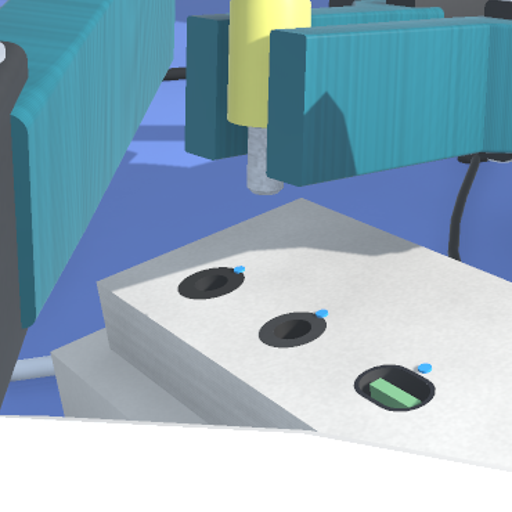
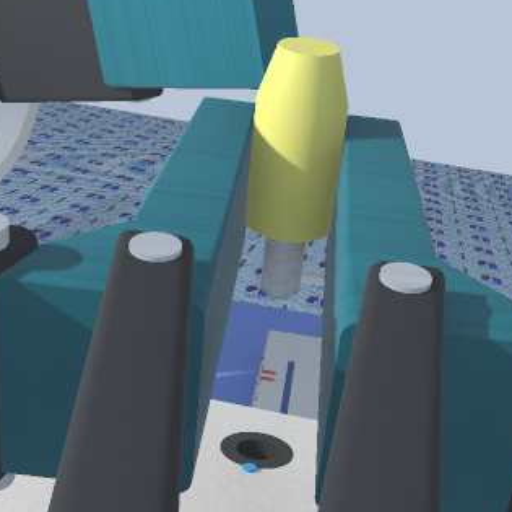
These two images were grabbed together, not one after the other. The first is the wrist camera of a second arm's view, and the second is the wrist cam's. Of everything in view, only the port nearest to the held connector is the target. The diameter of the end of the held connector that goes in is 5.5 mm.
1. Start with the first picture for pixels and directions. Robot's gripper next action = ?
Tilt the held connector's back end 10 degrees to the left and 6 degrees nearer to the camera, pivoting on its tip. Move the held connector 1.0 mm to the right and 0.9 mm further from the camera. Then push it straight in.
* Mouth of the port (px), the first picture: (292, 329)
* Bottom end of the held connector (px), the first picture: (265, 191)
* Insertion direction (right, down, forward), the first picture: [0.11, 0.96, 0.28]
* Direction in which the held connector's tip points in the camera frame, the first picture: [-0.05, 0.99, 0.15]
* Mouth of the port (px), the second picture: (256, 449)
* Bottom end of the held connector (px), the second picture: (279, 292)
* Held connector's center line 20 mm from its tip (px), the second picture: (295, 160)
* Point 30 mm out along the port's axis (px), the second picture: (285, 253)
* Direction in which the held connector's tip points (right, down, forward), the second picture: [-0.11, 0.89, 0.45]
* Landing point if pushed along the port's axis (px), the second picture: (256, 445)
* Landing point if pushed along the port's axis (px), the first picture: (286, 333)
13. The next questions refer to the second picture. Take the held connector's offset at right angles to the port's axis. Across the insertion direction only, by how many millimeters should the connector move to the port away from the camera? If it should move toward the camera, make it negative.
-1.3 mm
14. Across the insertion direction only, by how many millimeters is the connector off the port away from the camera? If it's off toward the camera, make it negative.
+1.3 mm
